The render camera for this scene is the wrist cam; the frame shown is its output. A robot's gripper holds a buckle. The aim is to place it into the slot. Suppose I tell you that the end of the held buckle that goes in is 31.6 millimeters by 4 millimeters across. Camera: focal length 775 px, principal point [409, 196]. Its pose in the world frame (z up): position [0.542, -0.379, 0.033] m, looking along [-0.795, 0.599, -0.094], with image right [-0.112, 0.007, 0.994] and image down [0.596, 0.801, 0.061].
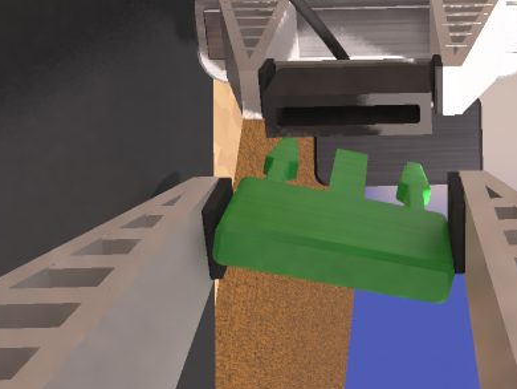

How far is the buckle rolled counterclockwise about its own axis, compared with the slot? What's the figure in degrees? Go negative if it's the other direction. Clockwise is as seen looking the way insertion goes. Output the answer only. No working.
-13

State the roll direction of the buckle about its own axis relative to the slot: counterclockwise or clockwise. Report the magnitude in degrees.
Clockwise, 13°

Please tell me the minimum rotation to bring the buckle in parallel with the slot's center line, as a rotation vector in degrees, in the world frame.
[0, 0, 0]

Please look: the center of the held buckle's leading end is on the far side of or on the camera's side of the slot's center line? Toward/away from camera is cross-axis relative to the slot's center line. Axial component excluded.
Far side

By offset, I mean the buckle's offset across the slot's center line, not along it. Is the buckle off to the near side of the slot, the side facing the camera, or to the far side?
far

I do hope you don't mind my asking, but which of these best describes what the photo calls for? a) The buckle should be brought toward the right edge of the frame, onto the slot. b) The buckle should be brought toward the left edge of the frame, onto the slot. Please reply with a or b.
b

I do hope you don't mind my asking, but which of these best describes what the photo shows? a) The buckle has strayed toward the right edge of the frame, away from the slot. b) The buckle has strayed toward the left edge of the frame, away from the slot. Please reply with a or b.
a

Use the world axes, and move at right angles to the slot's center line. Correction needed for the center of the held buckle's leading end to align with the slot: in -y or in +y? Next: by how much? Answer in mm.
-y, 4 mm

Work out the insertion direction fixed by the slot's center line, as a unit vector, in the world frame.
[-0.96, 0.25, -0.13]

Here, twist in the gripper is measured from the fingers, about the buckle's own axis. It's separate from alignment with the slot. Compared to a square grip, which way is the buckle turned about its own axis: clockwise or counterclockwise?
Clockwise

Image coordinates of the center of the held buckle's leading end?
[350, 159]

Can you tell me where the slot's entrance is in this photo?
[348, 115]

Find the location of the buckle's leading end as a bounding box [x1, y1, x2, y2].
[279, 136, 421, 182]

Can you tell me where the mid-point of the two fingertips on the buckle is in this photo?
[341, 206]

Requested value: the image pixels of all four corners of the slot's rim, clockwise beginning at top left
[274, 107], [420, 104], [420, 123], [276, 126]

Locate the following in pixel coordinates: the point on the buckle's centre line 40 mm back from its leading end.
[337, 247]

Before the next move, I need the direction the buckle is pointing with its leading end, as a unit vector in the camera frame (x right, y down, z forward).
[-0.02, -0.38, 0.92]

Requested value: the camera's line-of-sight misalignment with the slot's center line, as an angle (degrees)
17°

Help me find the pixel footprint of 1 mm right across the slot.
4.5

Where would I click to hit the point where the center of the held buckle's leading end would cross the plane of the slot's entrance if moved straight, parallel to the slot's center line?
[355, 131]
